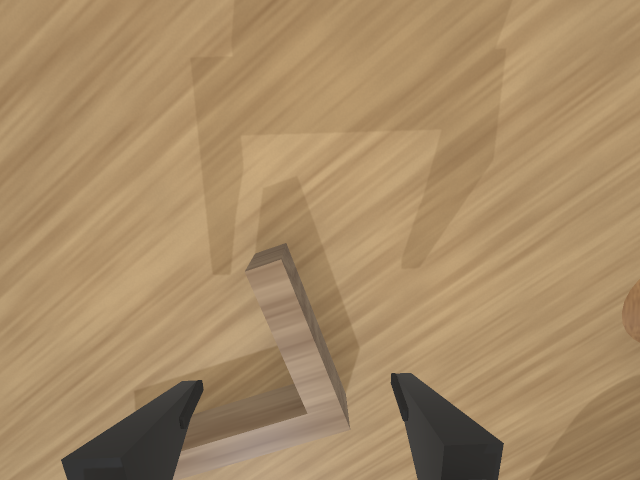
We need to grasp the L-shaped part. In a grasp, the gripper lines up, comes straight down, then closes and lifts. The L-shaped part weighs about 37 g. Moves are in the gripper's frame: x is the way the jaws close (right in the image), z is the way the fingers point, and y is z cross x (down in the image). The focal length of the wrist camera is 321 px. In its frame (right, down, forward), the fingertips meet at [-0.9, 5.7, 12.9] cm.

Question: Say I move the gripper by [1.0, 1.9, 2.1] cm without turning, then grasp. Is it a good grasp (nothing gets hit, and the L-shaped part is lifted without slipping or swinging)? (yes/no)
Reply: yes

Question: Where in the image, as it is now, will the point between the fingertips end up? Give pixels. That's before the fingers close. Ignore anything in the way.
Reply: [322, 383]

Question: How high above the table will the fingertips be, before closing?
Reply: 0.9 cm

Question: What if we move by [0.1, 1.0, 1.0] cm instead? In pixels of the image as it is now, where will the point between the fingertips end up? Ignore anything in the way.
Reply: [301, 385]

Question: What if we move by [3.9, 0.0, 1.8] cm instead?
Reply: [384, 350]
